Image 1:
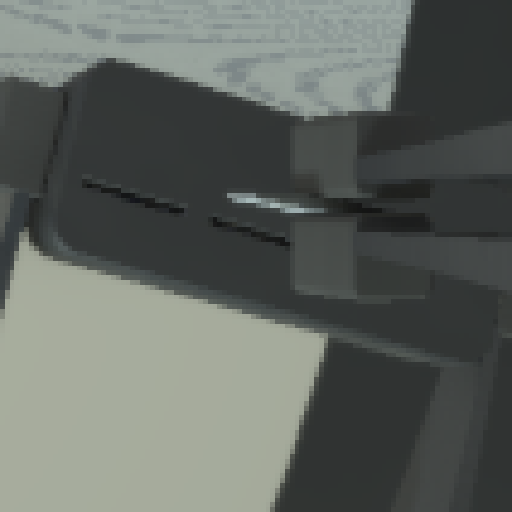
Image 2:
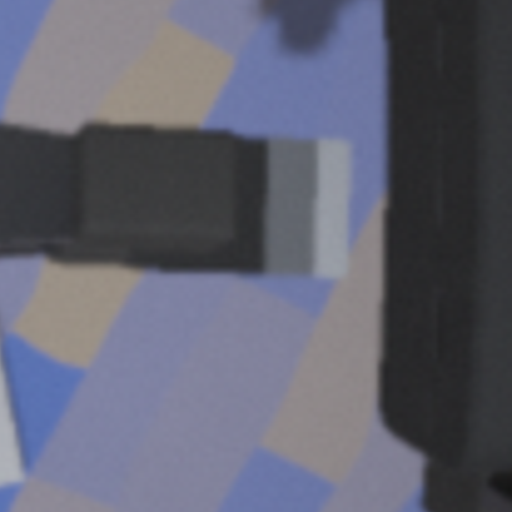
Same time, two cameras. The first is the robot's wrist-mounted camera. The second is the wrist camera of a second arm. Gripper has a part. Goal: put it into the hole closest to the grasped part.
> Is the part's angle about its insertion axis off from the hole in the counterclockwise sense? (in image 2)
Yes.
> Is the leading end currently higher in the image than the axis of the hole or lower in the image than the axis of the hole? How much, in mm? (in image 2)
3 mm lower
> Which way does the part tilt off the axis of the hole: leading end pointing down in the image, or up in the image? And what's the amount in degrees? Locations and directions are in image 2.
3° down
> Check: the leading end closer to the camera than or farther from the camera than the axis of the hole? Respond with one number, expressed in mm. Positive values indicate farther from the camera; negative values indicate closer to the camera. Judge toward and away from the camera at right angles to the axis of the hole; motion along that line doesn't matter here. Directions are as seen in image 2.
3
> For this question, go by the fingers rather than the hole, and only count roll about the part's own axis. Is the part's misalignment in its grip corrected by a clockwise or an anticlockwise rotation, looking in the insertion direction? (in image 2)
Anticlockwise
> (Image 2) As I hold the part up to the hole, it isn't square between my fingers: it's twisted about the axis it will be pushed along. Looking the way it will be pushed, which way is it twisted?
Clockwise
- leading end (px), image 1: (274, 205)
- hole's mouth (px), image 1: (258, 233)
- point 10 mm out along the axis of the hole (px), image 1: (285, 231)
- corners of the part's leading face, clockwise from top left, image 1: (227, 193), (321, 212), (320, 216), (226, 197)
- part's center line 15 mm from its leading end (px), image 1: (323, 205)
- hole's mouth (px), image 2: (441, 184)
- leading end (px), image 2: (347, 209)
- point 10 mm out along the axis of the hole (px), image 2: (361, 185)
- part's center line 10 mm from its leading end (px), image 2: (266, 206)
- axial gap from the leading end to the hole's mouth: 10 mm
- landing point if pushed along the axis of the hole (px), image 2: (430, 207)
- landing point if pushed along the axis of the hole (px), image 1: (247, 208)
